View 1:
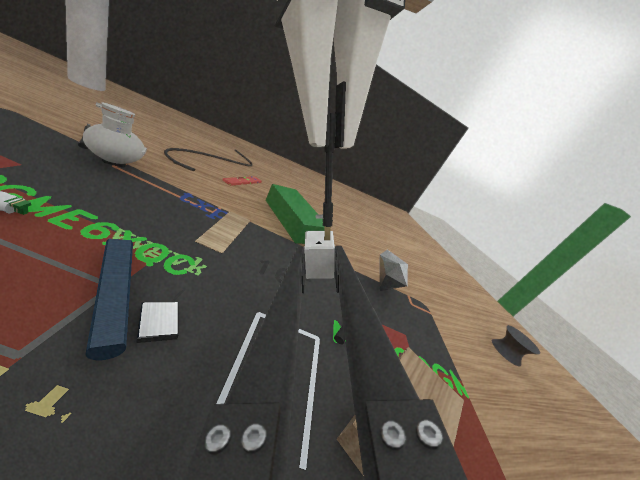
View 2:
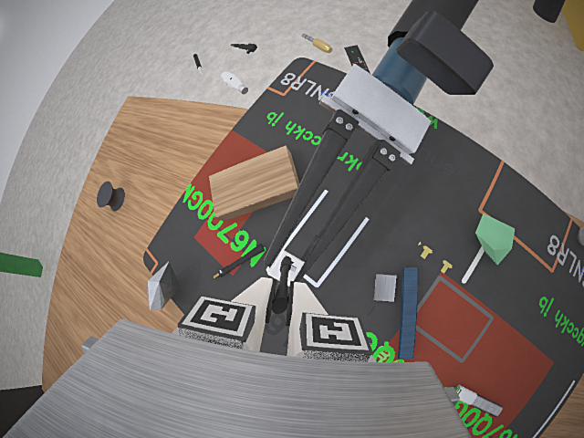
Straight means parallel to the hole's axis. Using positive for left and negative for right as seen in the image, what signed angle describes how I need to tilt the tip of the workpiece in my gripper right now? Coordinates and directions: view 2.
11°

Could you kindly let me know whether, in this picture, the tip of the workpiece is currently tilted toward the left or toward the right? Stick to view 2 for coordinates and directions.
The tip is tilted toward the right.

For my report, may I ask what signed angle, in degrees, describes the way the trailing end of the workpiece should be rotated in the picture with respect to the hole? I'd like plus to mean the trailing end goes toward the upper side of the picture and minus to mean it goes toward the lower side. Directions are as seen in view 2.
+13°

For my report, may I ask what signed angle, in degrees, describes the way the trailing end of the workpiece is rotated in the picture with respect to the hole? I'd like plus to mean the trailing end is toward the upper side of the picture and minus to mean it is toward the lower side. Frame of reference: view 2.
-13°

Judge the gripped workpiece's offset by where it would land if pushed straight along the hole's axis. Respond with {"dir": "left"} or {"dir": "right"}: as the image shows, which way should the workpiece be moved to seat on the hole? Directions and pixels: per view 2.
{"dir": "right"}

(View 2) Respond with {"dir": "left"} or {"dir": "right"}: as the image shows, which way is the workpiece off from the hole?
{"dir": "left"}

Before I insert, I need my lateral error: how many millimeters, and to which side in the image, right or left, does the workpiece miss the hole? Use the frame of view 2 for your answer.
3.3 mm, left

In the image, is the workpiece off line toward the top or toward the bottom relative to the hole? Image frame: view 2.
Toward the top

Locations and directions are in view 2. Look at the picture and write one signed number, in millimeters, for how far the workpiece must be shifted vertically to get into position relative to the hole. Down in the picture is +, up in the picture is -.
+4.1 mm

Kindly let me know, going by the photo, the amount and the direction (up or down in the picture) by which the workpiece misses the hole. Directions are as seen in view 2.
Up, 4.1 mm
